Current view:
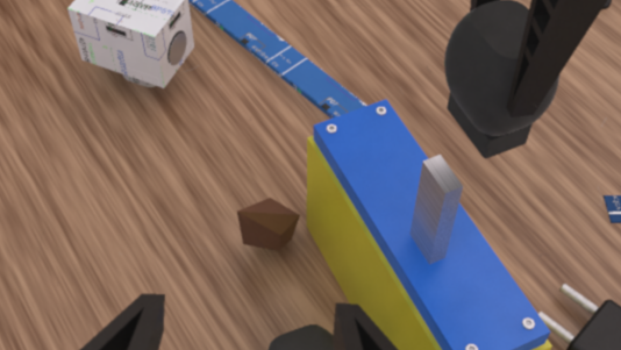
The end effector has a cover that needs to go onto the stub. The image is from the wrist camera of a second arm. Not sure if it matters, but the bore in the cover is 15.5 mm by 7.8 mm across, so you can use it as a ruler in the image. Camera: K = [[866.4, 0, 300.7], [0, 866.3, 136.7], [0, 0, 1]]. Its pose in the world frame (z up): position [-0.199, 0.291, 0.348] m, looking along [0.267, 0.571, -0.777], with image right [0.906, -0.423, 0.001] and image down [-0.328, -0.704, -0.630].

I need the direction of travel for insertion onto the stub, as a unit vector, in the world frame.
[0.00, 0.00, -1.00]

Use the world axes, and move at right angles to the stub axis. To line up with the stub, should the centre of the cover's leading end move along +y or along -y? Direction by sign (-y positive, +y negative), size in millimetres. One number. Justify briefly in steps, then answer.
Move right ≈ -9.7 mm, along [0.74, -0.67, 0.00]
Move to the far side ≈ -8.0 mm, along [0.67, 0.74, 0.00]
y: -9.7 × -0.67 + -8.0 × 0.74 = 0.6 mm
Answer: -0.6

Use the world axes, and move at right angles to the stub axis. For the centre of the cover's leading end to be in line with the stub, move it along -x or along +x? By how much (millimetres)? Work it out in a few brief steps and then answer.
Move right ≈ -9.7 mm, along [0.74, -0.67, 0.00]
Move to the far side ≈ -8.0 mm, along [0.67, 0.74, 0.00]
x: -9.7 × 0.74 + -8.0 × 0.67 = -12.5 mm
Answer: -x, 12.5 mm

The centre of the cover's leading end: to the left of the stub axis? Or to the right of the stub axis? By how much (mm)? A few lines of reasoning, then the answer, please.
Lower end at x=485, y=125, stub at x=442, y=173
Gap along the axis ≈ 18.9 mm
Pushed straight on, it lands at x=476, y=161
Its miss has a component of 29.9 px right
Scale that way ≈ 3.09 px/mm
Offset = 29.9 / 3.09 = 9.7 mm
Answer: Right, 9.7 mm

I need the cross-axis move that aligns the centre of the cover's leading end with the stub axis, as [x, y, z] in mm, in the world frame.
[-12.6, 0.5, 0.0]

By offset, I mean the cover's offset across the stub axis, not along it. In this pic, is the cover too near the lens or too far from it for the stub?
Too far

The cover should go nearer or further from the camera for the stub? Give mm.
Nearer, 8.0 mm.

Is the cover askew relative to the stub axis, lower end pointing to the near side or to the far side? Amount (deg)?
0°

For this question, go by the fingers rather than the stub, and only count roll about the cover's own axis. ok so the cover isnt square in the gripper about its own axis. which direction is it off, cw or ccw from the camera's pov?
ccw

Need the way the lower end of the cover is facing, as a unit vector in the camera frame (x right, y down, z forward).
[0.00, 0.63, 0.78]

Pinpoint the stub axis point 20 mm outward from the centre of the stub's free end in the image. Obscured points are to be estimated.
x=451, y=134

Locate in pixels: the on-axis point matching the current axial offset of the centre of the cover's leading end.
x=450, y=137

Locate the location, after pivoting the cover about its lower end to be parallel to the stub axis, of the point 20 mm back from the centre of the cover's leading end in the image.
x=497, y=81
